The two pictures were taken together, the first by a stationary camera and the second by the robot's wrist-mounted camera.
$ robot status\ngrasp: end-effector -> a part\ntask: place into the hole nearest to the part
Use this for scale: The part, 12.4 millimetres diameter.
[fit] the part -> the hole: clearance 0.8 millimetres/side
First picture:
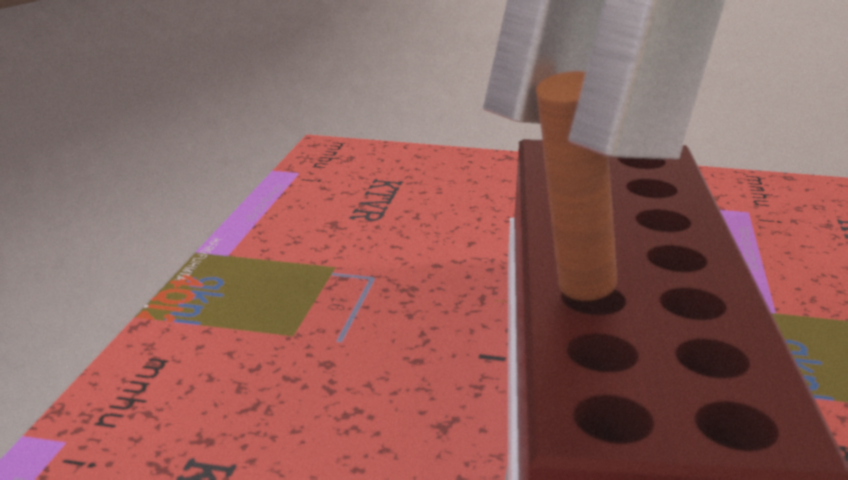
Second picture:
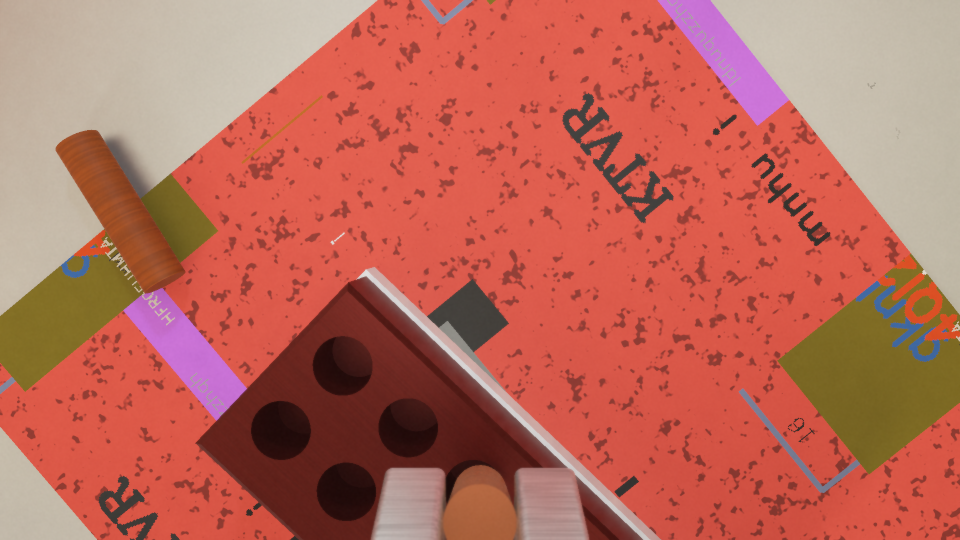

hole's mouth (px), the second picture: (473, 489)

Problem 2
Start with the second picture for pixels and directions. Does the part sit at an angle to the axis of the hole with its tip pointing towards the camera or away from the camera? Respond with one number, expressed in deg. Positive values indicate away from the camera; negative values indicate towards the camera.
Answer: 13.7

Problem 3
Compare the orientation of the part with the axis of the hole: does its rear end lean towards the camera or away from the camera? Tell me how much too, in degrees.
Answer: towards, 13.7°
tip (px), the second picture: (480, 492)
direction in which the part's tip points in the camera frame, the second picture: [0.00, 0.19, 0.98]
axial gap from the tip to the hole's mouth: 3.6 mm
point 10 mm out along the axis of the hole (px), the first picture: (597, 257)
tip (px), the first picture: (587, 281)

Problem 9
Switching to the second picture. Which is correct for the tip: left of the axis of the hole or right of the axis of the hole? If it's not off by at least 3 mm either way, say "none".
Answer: none
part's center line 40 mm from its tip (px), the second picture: (480, 516)
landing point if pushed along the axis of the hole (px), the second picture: (480, 487)
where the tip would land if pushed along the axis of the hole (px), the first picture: (586, 296)

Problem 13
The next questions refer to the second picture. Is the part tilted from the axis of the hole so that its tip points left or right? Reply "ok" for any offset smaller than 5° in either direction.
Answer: ok

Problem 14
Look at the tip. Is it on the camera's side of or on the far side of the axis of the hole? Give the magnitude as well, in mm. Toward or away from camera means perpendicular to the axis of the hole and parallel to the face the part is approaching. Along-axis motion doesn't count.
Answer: camera's side, 0.5 mm

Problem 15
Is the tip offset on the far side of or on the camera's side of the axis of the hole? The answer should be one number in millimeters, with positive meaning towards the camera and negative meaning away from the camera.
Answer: 0.5
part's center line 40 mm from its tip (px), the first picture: (572, 117)
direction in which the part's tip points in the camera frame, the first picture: [0.17, 0.80, 0.57]
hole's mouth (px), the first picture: (593, 298)
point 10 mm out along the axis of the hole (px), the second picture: (472, 504)
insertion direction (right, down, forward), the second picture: [0.00, -0.05, 1.00]

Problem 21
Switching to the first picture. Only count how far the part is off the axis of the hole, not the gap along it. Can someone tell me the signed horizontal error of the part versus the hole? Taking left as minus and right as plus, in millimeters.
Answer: -1.5 mm

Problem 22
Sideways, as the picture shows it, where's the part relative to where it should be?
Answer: Too far left
